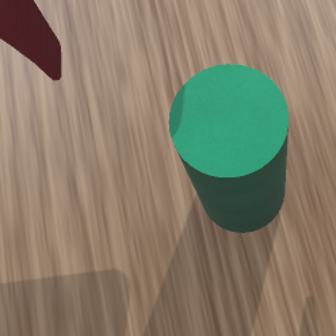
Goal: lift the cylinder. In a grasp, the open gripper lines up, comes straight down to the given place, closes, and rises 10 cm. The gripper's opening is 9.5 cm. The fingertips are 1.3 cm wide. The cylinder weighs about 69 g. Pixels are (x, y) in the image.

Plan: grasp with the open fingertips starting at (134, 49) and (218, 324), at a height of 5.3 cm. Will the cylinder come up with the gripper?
No.
